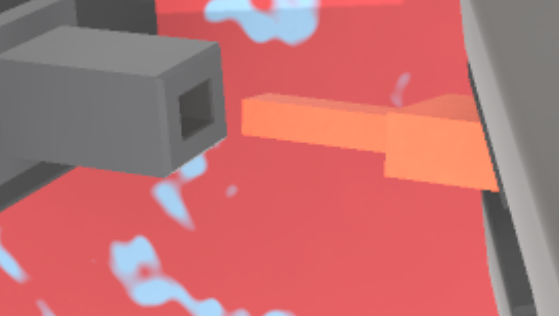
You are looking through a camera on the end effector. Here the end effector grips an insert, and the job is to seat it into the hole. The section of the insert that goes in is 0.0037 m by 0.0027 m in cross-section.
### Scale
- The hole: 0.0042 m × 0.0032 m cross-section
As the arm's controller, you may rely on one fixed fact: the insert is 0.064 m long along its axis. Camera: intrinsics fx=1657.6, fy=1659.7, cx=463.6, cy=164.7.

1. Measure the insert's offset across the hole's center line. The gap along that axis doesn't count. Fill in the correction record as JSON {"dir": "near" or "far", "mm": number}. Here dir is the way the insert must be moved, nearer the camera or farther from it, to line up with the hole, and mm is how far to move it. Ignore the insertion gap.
{"dir": "near", "mm": 3}
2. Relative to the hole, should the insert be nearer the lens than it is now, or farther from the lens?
Nearer
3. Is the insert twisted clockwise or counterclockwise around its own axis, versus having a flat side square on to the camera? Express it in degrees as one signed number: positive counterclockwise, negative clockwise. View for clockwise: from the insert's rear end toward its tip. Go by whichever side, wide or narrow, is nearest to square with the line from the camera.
10.7
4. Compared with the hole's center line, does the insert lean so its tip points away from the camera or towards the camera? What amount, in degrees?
0.0 degrees
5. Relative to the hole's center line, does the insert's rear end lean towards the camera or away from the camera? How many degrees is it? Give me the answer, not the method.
0.0 degrees
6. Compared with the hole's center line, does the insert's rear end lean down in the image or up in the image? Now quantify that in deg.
0.0 degrees
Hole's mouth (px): (196, 109)
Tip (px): (253, 113)
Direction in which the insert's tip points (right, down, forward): [-0.93, -0.12, 0.36]
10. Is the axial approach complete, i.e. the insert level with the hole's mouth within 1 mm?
No
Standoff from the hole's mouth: 3 mm
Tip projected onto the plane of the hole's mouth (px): (220, 109)
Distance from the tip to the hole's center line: 3 mm
